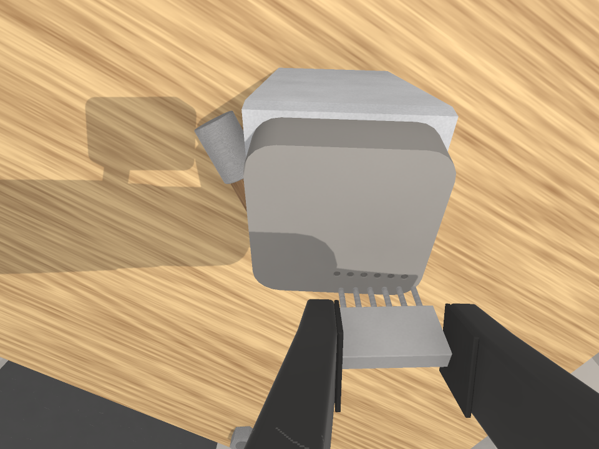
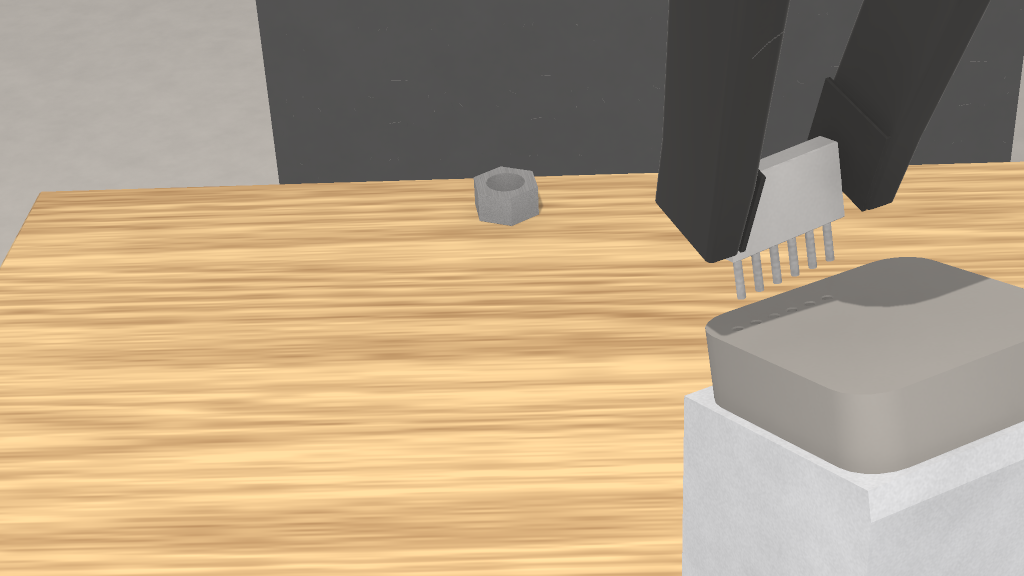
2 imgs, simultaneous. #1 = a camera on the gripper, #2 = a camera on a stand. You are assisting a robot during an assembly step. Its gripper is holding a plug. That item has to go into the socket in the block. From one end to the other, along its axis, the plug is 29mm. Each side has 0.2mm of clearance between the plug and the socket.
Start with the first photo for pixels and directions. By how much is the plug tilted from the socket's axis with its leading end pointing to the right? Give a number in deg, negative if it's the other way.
-5

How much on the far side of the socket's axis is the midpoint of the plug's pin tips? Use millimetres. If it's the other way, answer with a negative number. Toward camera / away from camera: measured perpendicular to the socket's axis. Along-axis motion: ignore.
-4

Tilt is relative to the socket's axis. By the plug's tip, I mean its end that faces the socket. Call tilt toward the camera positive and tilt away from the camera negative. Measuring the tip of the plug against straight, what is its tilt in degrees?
-4°

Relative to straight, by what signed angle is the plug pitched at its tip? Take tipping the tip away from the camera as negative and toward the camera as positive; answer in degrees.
-4°

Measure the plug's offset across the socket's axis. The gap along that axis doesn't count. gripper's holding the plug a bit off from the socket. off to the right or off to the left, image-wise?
to the right

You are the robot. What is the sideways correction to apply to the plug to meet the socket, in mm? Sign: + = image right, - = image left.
-2 mm

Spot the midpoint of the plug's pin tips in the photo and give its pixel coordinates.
[377, 288]

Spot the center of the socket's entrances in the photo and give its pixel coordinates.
[370, 275]

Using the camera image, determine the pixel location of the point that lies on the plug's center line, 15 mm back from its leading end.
[385, 322]

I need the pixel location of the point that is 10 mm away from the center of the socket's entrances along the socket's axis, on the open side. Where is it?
[373, 296]

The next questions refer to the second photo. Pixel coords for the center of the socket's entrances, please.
[782, 312]

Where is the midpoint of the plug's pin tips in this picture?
[786, 278]

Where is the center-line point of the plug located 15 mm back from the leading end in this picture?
[779, 218]

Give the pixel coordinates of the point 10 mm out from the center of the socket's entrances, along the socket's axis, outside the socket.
[778, 272]

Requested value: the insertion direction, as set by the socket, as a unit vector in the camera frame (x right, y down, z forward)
[0.16, 0.93, 0.32]

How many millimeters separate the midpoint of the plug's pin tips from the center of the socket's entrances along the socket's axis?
10 mm

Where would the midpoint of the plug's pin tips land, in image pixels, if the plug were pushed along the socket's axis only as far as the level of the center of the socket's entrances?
[790, 317]

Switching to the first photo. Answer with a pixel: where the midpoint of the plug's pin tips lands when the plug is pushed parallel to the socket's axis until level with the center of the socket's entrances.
[374, 268]
